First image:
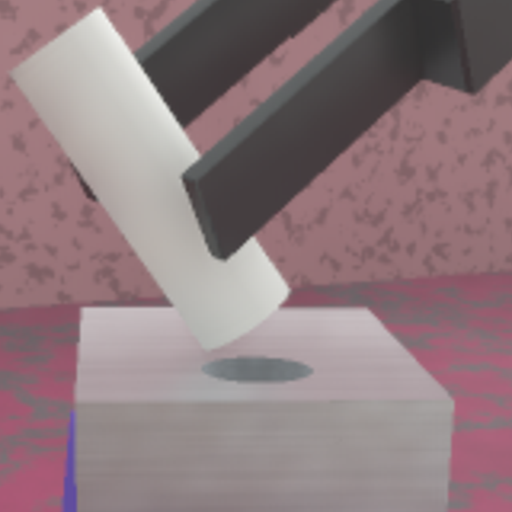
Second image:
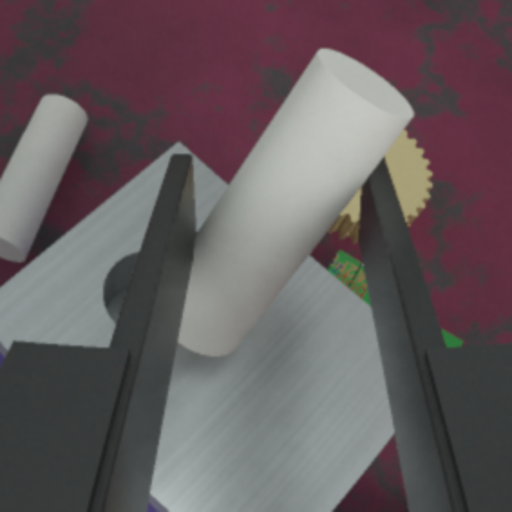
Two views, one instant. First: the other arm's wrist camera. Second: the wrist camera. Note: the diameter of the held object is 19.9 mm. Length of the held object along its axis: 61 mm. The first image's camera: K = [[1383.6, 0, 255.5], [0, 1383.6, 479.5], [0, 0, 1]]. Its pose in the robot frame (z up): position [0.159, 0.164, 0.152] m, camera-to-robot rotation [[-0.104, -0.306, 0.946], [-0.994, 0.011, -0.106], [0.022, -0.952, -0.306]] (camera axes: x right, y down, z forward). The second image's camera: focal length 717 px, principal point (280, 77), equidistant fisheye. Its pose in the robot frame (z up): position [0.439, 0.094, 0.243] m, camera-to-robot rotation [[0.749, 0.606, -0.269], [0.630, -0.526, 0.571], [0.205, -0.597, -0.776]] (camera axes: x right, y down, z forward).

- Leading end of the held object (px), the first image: (245, 318)
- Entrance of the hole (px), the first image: (257, 369)
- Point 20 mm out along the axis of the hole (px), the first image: (259, 260)
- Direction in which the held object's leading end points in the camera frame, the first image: [0.55, 0.77, 0.32]
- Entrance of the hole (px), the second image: (149, 293)
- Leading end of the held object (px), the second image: (197, 318)
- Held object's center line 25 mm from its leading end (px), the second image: (259, 234)
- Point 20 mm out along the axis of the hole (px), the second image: (154, 259)
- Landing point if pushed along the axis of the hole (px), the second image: (193, 328)
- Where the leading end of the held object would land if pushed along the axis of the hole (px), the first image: (245, 354)
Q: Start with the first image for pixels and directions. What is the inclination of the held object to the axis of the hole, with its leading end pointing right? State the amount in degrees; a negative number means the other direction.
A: 35
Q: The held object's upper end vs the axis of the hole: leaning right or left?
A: Left
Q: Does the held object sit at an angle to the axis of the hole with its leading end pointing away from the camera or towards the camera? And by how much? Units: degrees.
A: 5 deg away
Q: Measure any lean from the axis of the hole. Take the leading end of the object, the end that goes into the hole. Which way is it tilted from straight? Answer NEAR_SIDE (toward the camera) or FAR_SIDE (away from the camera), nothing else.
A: FAR_SIDE
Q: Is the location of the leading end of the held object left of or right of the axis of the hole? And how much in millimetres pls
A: 2.3 mm left
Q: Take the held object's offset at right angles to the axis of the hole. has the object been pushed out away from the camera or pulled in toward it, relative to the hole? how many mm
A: pushed out away from the camera, 12.1 mm
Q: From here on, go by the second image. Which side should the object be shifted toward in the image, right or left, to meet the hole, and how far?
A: Left, 10.9 mm
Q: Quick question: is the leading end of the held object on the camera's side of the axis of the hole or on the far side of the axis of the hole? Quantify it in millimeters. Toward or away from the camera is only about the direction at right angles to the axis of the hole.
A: 5.6 mm to the camera's side
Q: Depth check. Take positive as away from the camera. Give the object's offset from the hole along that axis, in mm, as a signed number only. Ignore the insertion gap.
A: -5.6
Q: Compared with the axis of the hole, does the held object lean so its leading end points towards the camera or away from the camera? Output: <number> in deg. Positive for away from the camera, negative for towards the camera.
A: -31
